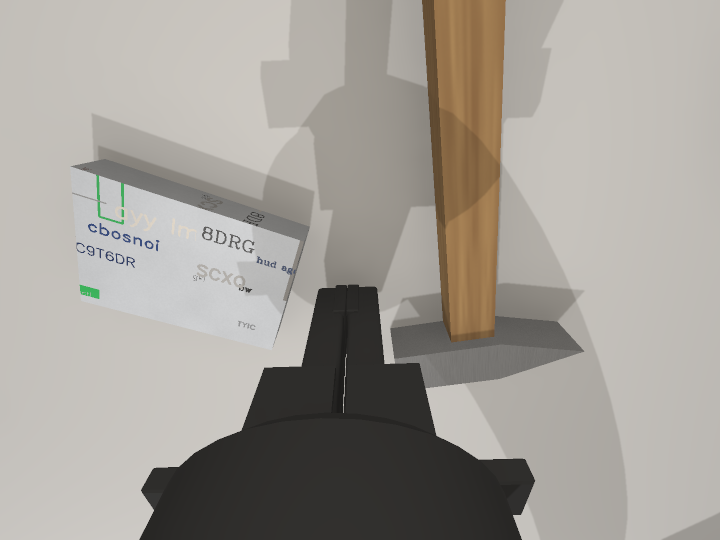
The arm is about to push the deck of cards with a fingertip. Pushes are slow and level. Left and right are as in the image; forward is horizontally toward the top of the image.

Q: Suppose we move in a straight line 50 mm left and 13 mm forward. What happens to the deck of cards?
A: It slides along with almost no turn.

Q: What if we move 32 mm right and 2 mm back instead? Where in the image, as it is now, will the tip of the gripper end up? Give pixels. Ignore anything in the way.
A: [413, 309]
